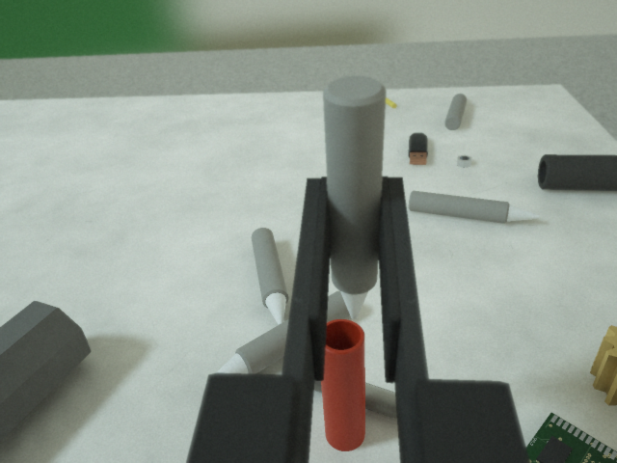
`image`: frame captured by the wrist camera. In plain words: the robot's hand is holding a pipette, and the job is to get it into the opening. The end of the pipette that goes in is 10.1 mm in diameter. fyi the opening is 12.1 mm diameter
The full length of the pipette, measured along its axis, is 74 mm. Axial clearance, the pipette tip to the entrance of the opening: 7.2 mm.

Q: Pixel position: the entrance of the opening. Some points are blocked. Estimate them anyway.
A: [341, 335]

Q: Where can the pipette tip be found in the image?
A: [354, 316]

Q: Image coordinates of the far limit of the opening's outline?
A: [340, 321]

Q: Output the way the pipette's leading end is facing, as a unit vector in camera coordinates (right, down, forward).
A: [0.06, 0.75, 0.66]

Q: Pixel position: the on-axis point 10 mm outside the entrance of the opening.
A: [340, 311]

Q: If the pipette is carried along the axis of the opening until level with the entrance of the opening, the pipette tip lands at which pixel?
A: [354, 333]

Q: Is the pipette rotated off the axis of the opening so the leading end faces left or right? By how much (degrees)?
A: 1 degree left

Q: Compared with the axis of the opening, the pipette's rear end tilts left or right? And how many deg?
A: 1 degree right

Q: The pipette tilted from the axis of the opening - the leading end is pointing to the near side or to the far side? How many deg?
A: 7 degrees to the far side

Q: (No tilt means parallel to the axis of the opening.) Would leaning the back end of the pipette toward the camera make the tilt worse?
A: Yes

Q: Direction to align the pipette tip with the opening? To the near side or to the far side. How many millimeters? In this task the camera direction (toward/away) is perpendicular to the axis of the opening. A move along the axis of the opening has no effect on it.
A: 0.6 mm to the near side

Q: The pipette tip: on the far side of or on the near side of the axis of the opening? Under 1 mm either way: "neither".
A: neither

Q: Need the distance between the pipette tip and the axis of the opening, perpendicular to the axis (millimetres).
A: 4.3
